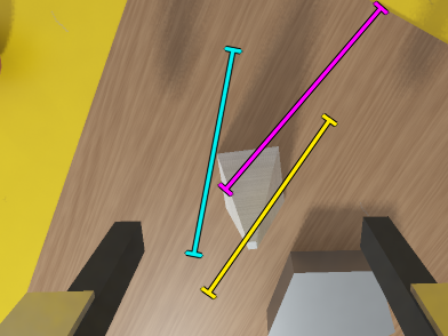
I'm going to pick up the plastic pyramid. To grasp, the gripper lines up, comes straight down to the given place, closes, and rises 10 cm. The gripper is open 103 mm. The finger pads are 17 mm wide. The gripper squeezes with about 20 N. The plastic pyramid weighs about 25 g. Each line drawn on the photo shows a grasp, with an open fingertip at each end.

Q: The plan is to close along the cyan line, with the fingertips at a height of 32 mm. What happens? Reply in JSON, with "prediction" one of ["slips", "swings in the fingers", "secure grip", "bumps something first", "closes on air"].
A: {"prediction": "closes on air"}
